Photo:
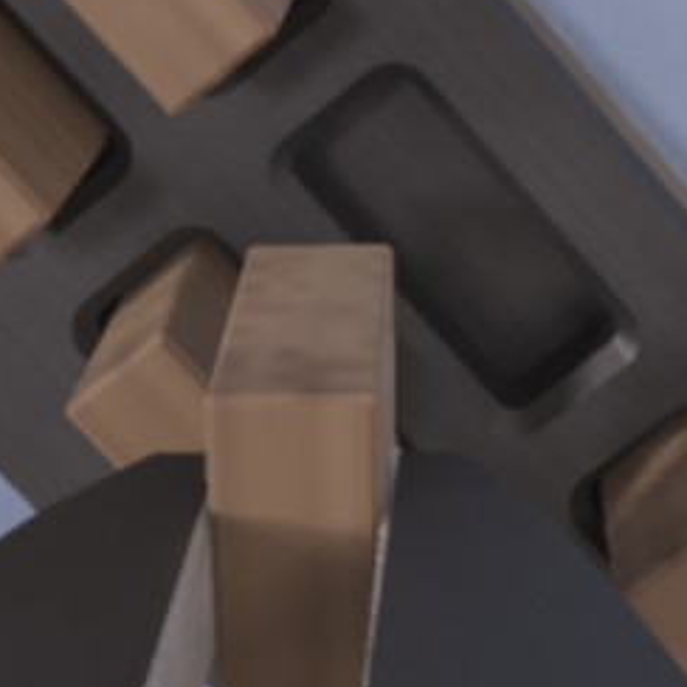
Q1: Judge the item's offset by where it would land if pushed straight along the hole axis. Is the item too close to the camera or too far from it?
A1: Too far
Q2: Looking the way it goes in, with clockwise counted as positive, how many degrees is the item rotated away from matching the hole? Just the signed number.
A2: +40
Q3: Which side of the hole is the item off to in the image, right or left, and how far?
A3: Left, 9.8 mm
